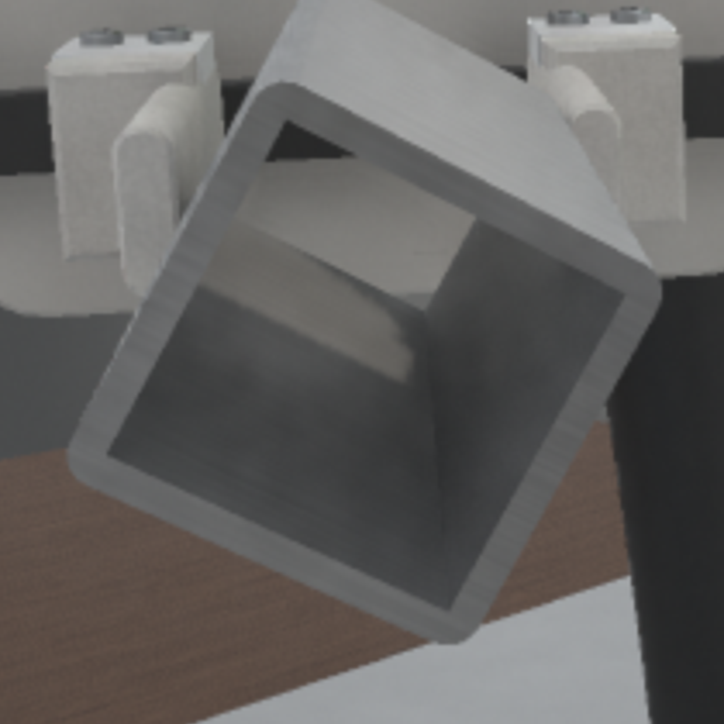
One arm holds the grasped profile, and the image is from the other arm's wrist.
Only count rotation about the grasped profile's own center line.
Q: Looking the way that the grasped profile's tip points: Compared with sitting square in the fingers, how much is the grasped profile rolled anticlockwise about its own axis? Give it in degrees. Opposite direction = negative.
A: 31
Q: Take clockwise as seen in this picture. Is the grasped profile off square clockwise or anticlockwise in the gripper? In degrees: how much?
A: 31° clockwise
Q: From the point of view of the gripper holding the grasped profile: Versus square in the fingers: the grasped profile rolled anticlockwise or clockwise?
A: Anticlockwise
